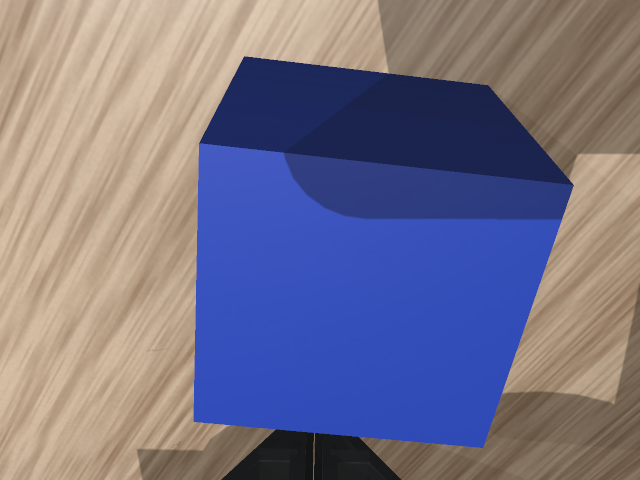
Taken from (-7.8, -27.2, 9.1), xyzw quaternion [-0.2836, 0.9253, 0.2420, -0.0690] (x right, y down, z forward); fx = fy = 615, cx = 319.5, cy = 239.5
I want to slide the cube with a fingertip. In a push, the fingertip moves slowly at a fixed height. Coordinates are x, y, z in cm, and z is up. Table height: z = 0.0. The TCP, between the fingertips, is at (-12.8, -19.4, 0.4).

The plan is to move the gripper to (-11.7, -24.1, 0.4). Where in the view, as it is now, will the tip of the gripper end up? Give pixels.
(419, 232)

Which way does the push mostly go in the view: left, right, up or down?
up

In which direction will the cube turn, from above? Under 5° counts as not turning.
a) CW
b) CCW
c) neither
b
